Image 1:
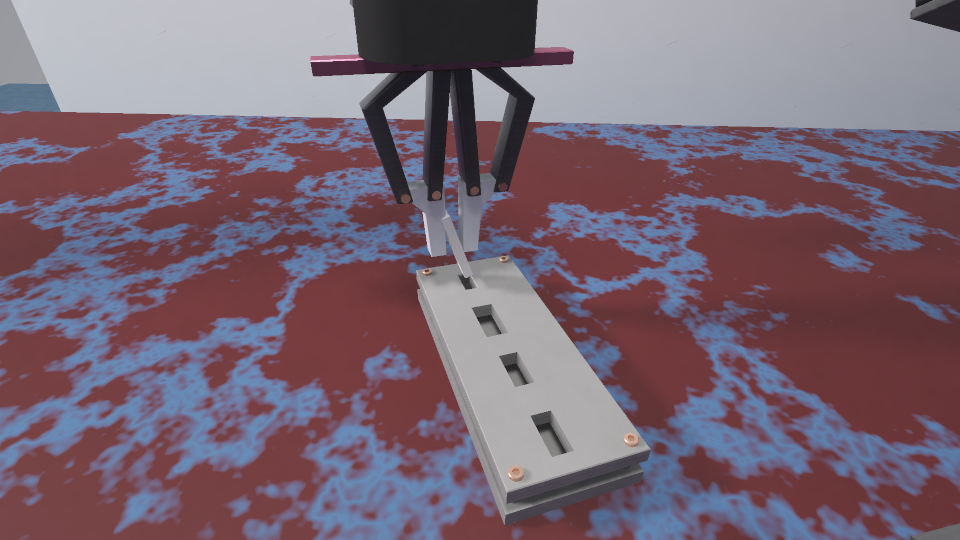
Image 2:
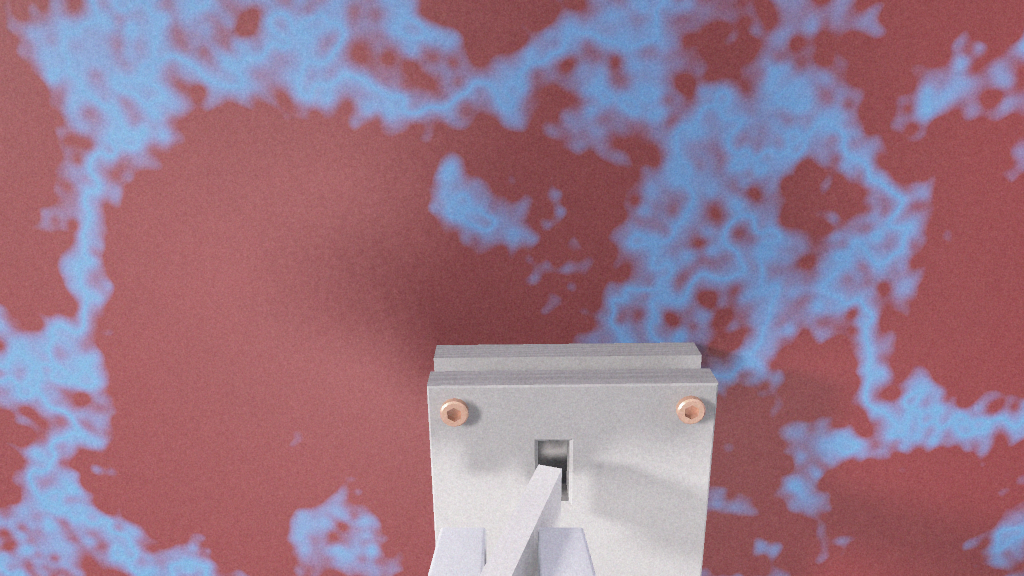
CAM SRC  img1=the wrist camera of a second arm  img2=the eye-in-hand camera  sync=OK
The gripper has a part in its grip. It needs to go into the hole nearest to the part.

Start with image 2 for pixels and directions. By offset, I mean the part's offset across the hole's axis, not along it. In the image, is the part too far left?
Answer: Yes

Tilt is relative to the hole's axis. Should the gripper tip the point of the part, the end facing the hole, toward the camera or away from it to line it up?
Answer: Toward the camera

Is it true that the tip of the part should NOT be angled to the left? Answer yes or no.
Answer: no

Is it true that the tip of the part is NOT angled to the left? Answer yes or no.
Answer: yes

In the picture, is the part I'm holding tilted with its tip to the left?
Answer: No
